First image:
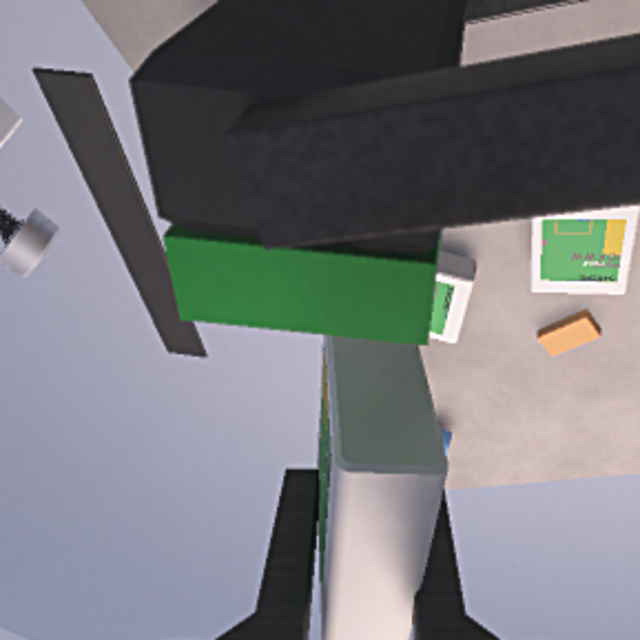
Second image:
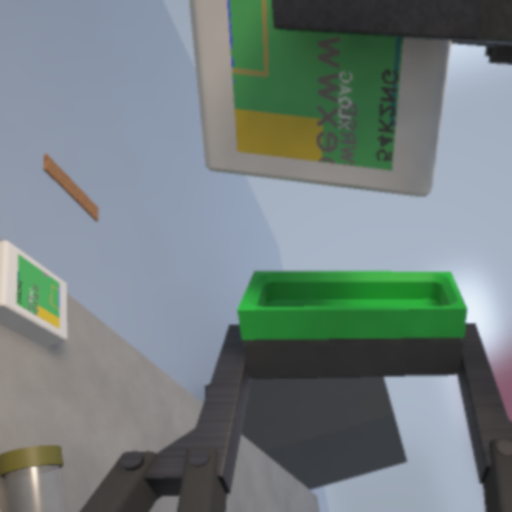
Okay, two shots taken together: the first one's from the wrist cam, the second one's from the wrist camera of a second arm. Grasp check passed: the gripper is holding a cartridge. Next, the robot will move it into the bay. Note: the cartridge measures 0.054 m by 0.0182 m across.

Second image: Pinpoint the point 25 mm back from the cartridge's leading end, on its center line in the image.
(325, 59)
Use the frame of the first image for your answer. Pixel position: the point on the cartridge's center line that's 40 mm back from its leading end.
(360, 527)
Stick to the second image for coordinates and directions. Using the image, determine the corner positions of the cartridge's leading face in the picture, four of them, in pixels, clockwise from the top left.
(207, 170), (235, 163), (429, 187), (425, 197)
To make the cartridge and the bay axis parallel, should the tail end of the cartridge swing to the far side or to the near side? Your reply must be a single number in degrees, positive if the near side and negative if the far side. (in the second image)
3.9
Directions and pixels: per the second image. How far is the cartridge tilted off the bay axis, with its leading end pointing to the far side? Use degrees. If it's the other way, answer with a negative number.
-3.9
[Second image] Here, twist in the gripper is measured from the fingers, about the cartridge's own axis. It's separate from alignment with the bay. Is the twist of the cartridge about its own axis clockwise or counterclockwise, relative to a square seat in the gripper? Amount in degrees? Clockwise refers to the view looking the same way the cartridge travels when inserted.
Clockwise, 4.9°
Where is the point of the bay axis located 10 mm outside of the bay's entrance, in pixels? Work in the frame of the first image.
(348, 277)
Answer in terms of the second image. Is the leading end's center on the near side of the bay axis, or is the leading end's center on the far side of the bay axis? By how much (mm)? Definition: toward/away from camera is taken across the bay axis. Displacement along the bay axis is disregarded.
Near side, 4 mm
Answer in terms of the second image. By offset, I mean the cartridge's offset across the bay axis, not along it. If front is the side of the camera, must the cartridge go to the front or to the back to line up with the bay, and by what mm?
To the back, 4 mm.
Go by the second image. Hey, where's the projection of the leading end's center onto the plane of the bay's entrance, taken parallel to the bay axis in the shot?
(329, 295)
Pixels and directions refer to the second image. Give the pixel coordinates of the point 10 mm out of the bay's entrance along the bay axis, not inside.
(354, 256)
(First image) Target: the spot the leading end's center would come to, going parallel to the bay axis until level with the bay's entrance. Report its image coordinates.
(385, 192)
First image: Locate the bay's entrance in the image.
(347, 210)
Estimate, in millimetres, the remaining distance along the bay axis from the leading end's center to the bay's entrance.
31 mm
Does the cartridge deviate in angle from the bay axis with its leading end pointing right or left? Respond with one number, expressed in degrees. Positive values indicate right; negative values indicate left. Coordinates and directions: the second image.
-4.0
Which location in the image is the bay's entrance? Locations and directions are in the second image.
(354, 288)
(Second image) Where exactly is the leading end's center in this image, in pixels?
(323, 179)
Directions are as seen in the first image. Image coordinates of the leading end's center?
(379, 372)
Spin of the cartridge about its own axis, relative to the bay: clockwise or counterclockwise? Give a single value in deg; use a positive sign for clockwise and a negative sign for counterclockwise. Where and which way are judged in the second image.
11.7
